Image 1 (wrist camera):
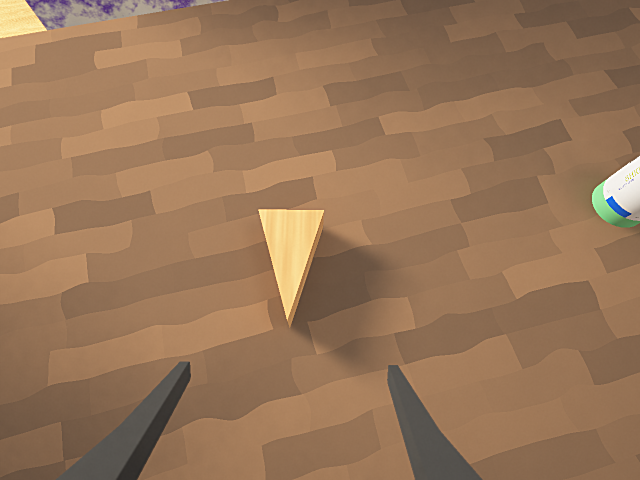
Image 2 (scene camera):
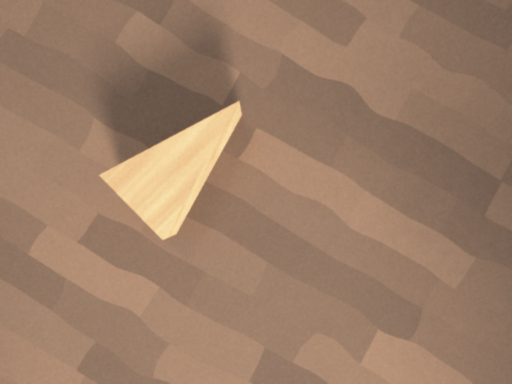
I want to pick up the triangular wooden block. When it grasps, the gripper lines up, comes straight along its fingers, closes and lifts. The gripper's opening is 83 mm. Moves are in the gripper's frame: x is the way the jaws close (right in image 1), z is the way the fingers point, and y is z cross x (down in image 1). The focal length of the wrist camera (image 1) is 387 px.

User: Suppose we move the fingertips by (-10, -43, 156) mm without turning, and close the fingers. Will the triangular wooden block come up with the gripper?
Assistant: No

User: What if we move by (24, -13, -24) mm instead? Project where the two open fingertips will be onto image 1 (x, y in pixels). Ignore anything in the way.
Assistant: (234, 376) and (468, 380)

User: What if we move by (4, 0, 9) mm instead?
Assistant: (205, 358) and (392, 361)

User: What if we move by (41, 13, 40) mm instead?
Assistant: (294, 351) and (450, 353)

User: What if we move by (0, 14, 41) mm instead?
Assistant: (216, 350) and (372, 353)

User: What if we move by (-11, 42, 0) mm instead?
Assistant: (170, 452) and (357, 455)

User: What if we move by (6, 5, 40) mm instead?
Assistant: (227, 334) and (386, 337)

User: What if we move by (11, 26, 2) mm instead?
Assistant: (221, 419) and (408, 421)
